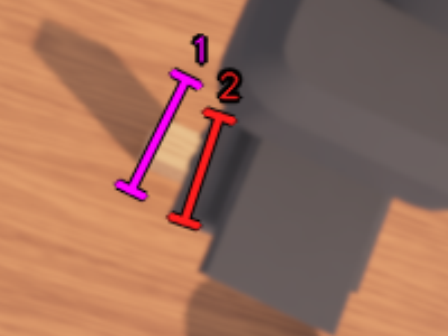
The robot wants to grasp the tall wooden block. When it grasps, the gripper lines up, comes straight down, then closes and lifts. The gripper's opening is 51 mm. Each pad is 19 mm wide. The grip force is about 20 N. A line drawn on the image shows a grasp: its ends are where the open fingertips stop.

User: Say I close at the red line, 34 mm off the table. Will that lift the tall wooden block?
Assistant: Yes.
